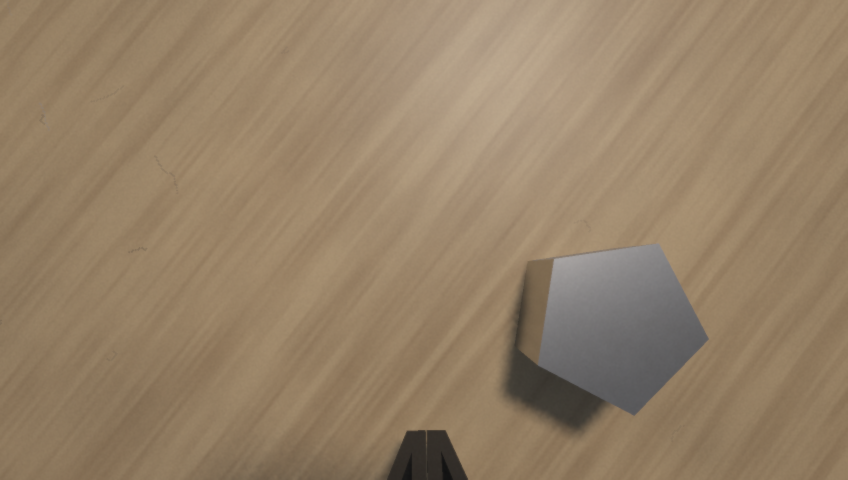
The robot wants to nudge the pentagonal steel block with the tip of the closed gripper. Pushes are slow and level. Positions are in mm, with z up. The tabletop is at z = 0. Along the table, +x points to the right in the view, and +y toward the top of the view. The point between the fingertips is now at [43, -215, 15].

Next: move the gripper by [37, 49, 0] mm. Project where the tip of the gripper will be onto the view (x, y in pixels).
[565, 266]

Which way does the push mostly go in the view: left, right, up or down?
up

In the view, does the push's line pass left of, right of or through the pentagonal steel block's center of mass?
Left of it

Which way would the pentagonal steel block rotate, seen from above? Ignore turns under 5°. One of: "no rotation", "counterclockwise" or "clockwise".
clockwise
